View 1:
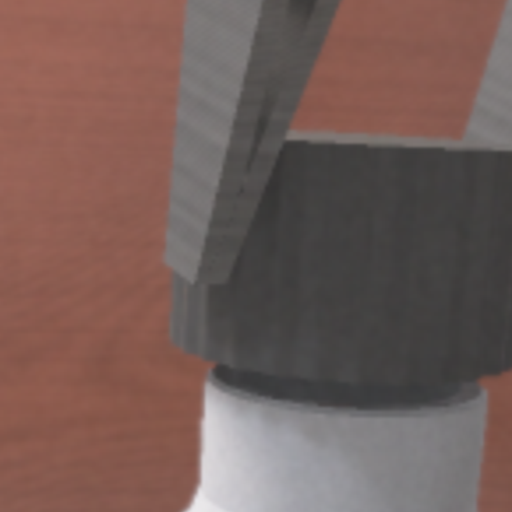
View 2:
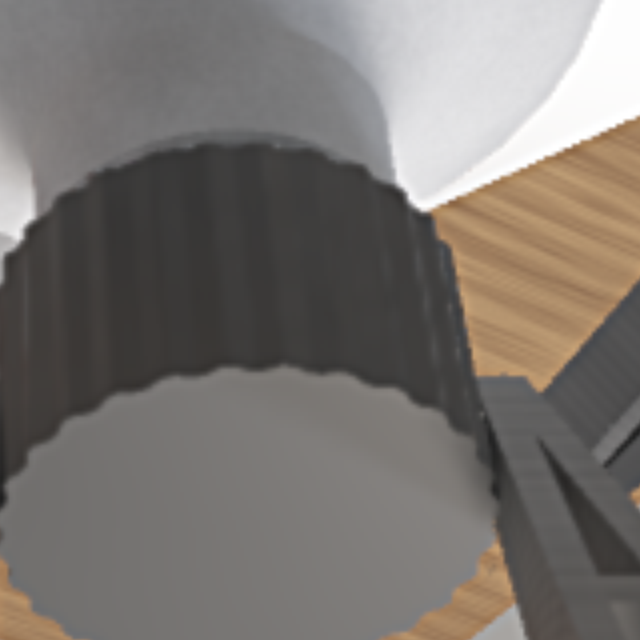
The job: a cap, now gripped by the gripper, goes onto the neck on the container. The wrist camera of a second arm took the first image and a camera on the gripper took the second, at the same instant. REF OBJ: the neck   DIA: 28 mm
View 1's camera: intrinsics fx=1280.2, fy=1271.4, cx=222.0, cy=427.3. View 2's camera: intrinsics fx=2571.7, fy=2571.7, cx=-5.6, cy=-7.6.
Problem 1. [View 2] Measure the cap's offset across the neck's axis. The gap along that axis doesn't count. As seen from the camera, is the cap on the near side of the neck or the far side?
far

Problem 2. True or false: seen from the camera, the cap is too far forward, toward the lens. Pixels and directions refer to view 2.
False

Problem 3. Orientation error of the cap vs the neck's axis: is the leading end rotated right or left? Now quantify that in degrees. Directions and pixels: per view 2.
0°

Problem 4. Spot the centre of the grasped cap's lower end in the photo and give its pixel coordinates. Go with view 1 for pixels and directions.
(342,345)

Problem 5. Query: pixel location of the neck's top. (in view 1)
(346,377)

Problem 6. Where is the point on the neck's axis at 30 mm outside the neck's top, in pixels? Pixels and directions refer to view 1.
(370,68)

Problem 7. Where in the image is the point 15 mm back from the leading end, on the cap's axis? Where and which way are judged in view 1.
(354,194)

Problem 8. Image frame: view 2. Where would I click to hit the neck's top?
(221,266)

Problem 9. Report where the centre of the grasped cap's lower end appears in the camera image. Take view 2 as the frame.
(224,305)

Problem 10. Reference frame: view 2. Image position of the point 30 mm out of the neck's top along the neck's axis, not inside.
(253,604)

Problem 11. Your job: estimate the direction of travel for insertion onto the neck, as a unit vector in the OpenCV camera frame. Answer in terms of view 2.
[-0.01, -0.67, 0.74]

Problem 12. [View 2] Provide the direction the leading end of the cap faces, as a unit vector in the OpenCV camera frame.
[-0.01, -0.67, 0.75]

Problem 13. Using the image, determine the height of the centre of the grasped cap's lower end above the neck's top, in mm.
3.1

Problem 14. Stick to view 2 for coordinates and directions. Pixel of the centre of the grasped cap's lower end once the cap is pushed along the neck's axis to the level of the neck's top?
(221,273)

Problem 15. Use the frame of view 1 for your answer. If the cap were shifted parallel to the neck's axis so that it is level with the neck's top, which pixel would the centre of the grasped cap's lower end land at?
(340,376)
